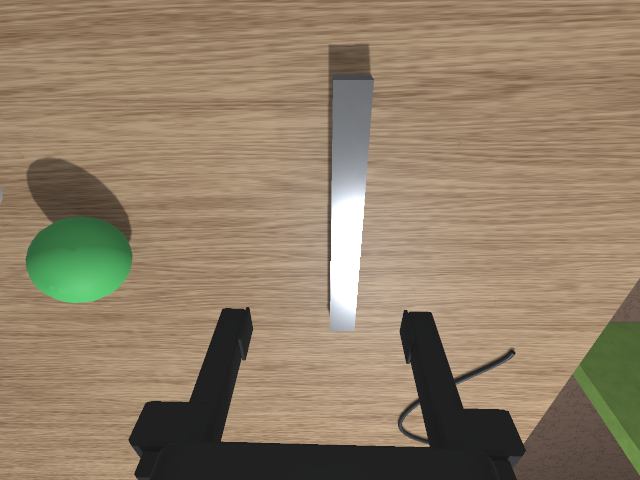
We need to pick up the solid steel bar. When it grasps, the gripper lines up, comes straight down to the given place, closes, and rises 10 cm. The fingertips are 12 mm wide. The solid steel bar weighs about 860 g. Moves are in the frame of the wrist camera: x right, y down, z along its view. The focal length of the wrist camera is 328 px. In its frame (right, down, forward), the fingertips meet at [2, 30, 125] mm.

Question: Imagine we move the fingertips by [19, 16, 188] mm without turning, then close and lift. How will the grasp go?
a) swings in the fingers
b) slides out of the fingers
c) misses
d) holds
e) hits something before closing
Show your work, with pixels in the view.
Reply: Open fingertips: [312, 287] and [371, 288]
Their height above the table: 7 mm
Way in: clear.
The fingers overlap it by 12 mm from their tips.
Width at the pads: 24 mm
Once gripped, the pads press on it head-on.
Weight: about 860 g
Center of mass: [345, 230], 68 mm horizontally from the middle of where it's gripped
That's more twist than the pads can resist.
Answer: a
